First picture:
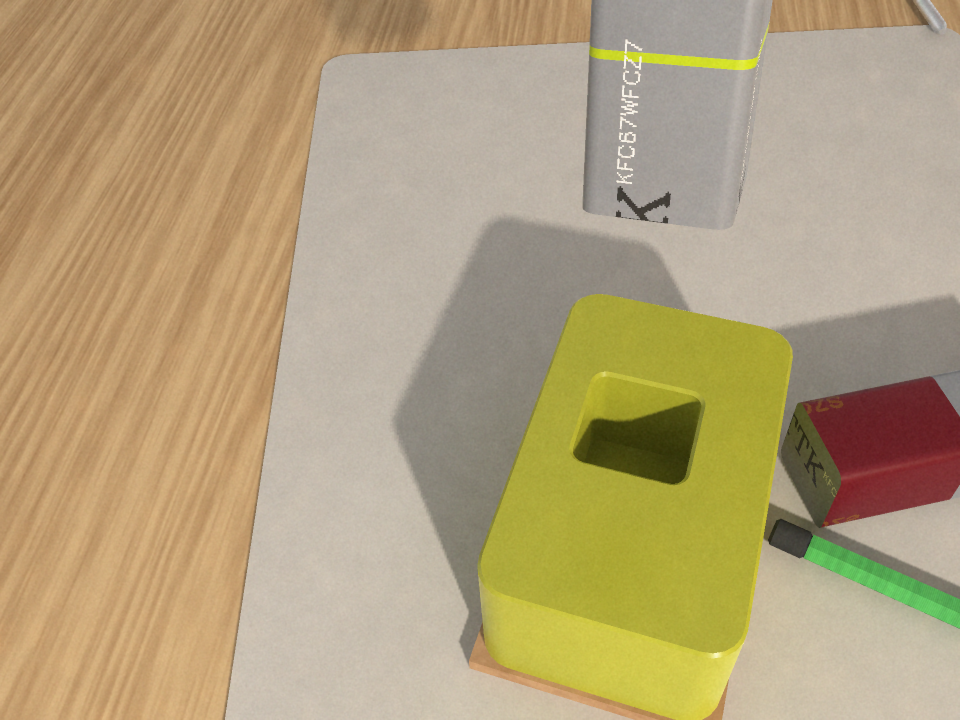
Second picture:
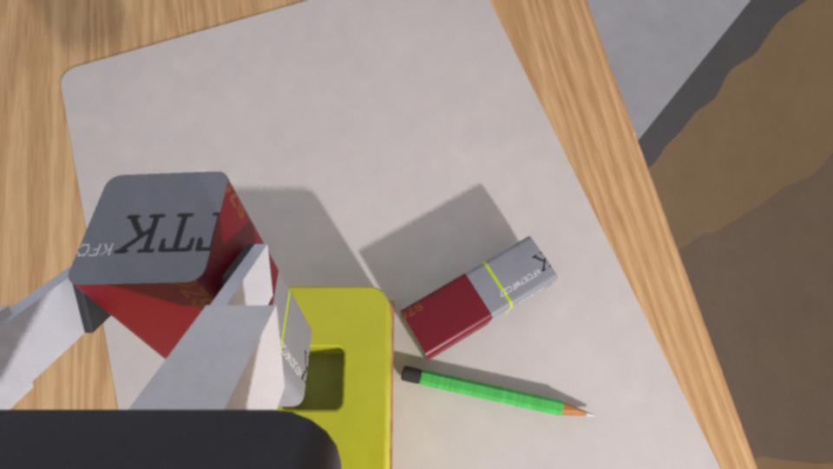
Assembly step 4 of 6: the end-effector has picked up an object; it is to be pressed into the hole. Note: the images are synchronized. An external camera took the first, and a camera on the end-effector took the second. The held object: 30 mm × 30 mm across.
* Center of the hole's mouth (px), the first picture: (638, 425)
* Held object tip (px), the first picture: (666, 191)
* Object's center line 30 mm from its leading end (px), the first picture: (680, 45)
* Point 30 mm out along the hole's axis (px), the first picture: (648, 355)
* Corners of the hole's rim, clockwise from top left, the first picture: (597, 371), (704, 395), (683, 485), (569, 456)
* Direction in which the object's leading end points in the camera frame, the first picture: [0.02, 0.83, 0.56]
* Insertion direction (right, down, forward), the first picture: [0.04, 0.64, 0.77]
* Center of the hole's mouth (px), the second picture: (312, 377)
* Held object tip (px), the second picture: (266, 364)
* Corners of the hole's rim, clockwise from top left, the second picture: (284, 346), (344, 346), (341, 410), (279, 410)
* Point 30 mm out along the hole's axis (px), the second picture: (300, 373)
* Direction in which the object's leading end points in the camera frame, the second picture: [0.07, 0.56, 0.83]
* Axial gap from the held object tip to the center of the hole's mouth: 84.0 mm
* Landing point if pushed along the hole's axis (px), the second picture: (310, 379)
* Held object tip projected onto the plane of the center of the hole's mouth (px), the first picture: (633, 426)
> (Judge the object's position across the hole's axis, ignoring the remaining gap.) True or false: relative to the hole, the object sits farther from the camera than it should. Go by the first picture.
False
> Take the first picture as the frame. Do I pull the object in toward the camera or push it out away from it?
Push it out away from the camera, 0.7 mm.
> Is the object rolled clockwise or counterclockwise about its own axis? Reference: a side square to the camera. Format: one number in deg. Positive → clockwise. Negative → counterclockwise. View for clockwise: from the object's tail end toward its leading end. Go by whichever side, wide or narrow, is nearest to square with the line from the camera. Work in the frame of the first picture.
+8
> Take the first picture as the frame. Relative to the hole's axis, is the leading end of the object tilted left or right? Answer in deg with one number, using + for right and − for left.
+2
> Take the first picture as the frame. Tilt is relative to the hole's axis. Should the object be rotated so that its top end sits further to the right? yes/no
yes
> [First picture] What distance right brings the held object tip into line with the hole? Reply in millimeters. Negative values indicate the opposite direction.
+1.2
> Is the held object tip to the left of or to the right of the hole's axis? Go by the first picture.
Left
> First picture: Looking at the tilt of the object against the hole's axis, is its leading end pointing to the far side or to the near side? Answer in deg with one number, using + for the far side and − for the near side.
-16
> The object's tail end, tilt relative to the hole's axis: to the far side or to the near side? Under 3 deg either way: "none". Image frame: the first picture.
Far side
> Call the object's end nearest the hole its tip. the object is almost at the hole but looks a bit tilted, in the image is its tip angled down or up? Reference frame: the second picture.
its tip is angled down.
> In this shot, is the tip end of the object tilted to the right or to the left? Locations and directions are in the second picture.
It's tilted to the right.
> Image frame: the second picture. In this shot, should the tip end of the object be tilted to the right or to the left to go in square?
It should be tilted to the left.
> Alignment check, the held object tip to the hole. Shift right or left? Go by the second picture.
Right
